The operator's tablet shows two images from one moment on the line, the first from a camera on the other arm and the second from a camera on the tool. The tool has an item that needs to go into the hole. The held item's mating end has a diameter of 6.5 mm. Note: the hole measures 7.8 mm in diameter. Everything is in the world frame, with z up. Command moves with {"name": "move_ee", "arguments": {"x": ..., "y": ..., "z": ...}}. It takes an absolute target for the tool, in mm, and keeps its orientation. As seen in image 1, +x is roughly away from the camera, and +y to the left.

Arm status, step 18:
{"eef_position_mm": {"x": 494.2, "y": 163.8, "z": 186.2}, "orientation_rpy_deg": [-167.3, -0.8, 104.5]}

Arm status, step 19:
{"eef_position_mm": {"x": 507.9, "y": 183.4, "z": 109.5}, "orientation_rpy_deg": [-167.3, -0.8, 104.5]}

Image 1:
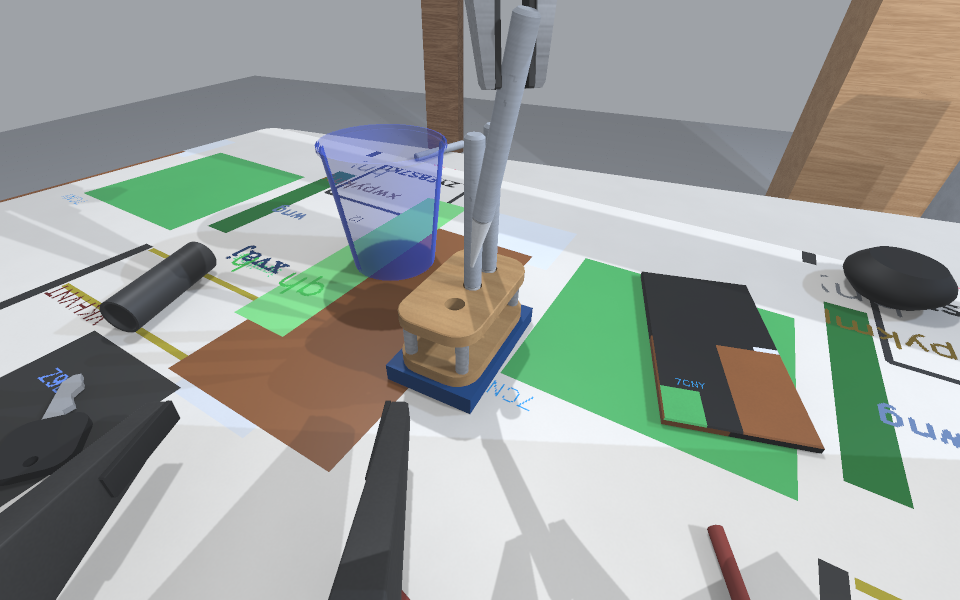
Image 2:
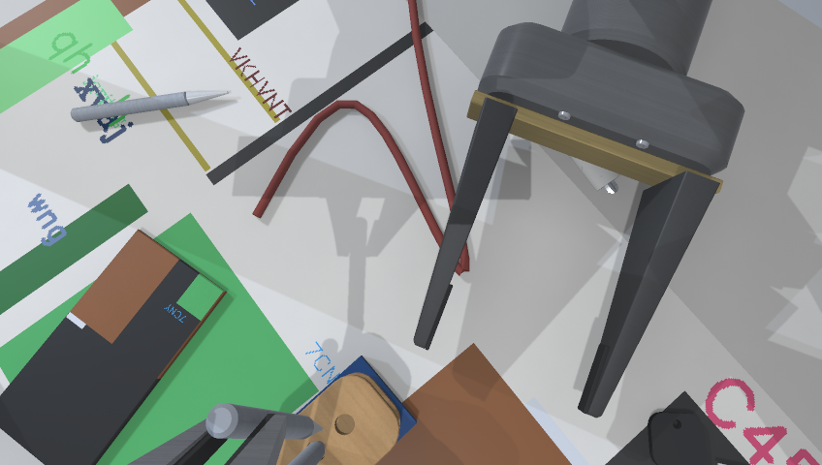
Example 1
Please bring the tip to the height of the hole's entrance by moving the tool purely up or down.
{"name": "move_ee", "arguments": {"x": 507.9, "y": 183.4, "z": 93.6}}
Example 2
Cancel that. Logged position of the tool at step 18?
{"x": 494.2, "y": 163.8, "z": 186.2}
